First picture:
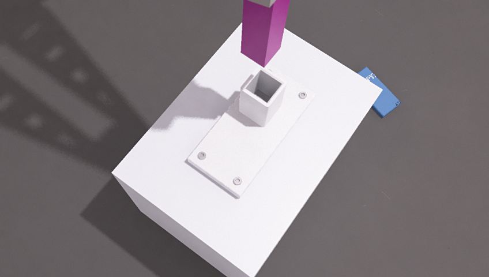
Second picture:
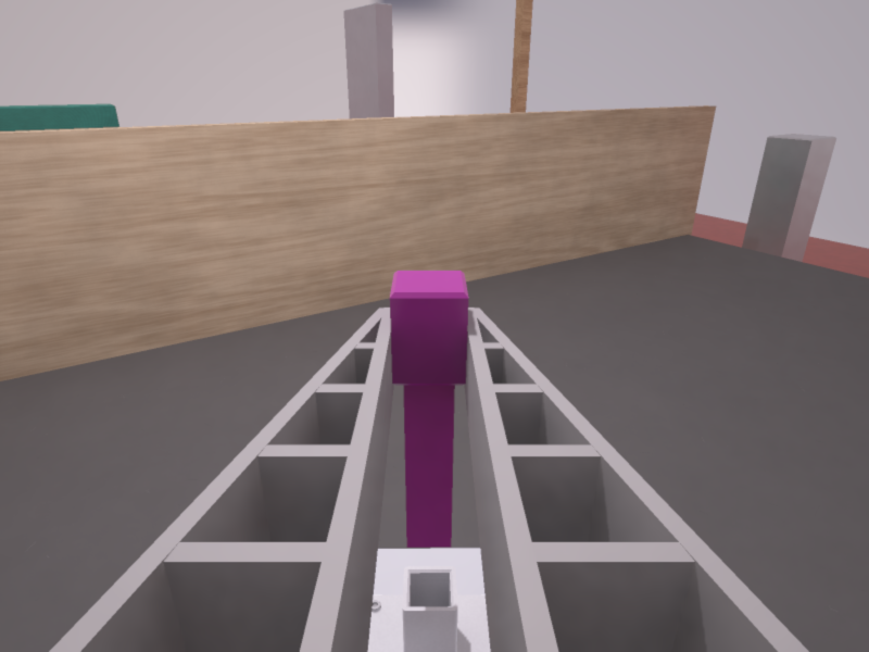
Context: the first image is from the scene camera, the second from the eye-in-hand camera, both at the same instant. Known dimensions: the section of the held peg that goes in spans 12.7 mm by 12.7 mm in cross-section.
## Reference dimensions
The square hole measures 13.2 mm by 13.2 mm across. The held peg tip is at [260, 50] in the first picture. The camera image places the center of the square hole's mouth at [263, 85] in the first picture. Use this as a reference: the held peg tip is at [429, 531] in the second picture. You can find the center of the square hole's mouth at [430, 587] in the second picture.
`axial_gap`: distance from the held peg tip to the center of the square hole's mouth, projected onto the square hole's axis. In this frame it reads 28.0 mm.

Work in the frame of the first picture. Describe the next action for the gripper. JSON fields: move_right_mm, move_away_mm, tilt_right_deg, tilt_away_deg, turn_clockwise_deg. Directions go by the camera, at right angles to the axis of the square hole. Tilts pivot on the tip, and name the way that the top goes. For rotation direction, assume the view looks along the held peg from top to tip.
{"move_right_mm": 3.8, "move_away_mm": -2.4, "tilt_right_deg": 0, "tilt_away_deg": 0, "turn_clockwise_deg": 0}
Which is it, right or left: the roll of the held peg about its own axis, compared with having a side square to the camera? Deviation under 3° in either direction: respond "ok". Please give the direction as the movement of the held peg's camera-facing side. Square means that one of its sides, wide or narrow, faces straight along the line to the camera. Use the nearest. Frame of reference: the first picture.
Left
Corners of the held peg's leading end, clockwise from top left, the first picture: [257, 33], [280, 47], [264, 68], [240, 52]
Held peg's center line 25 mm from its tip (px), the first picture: [264, 16]
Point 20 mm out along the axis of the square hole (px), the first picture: [267, 65]
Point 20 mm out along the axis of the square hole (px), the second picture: [430, 540]
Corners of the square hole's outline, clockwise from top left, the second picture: [410, 571], [449, 571], [451, 604], [409, 605]
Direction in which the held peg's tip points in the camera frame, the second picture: [0.00, 0.91, 0.41]
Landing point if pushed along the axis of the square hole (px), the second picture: [429, 599]
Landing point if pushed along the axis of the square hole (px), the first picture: [256, 80]
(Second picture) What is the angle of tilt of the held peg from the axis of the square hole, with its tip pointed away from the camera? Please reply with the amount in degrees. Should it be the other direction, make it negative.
0.0
